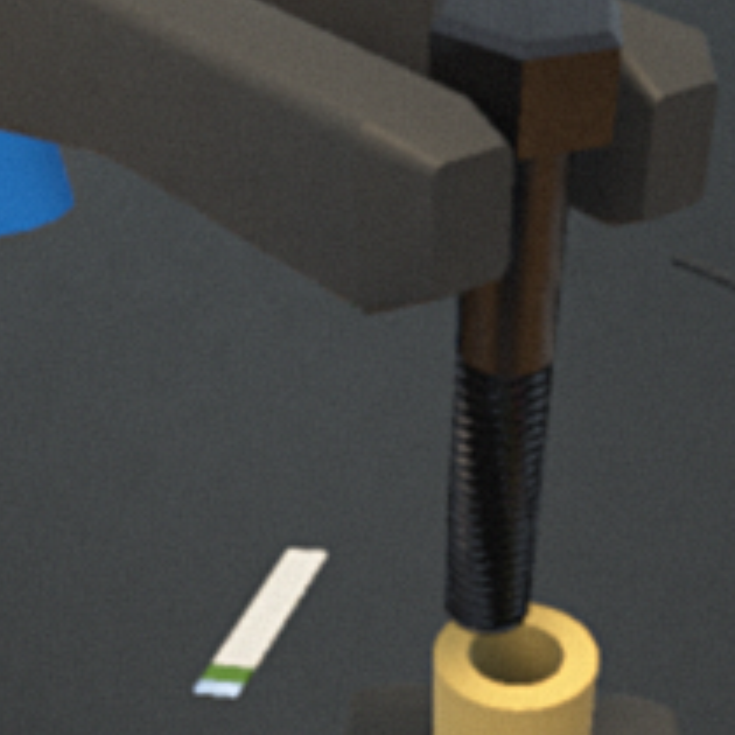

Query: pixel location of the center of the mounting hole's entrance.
[516, 654]

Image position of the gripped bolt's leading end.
[487, 608]

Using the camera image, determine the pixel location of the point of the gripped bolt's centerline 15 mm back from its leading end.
[507, 318]

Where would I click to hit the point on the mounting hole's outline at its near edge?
[515, 686]

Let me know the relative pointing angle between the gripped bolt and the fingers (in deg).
93

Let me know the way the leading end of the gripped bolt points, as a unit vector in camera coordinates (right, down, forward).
[-0.09, 0.73, 0.68]

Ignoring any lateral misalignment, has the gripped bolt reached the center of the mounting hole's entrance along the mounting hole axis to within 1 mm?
Yes

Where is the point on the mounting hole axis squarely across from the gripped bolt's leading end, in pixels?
[516, 649]

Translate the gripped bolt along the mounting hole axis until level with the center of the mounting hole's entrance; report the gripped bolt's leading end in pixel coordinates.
[486, 612]

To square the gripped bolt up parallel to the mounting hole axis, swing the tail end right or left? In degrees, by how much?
1 degree left

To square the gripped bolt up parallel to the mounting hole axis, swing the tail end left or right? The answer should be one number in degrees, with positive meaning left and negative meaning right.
1

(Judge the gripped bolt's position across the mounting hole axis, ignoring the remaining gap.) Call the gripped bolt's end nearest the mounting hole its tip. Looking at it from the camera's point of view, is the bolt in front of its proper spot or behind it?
behind

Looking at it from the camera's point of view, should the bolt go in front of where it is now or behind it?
front

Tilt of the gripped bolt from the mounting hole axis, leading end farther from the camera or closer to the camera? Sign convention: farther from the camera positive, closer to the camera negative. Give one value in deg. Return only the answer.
3
